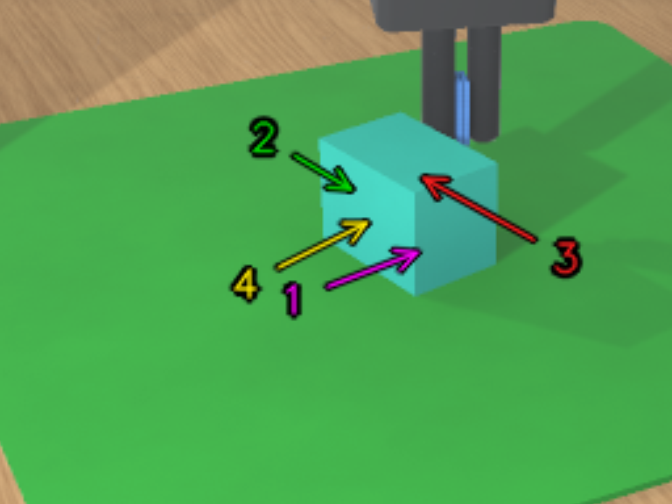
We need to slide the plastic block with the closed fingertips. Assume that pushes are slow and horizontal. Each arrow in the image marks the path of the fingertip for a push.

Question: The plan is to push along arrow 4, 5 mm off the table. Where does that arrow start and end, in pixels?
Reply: From (278, 267) to (366, 223)

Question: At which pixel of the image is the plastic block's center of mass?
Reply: (407, 201)

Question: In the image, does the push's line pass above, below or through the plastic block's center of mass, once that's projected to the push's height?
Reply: Above it

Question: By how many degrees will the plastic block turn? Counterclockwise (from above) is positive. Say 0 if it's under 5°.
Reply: -38
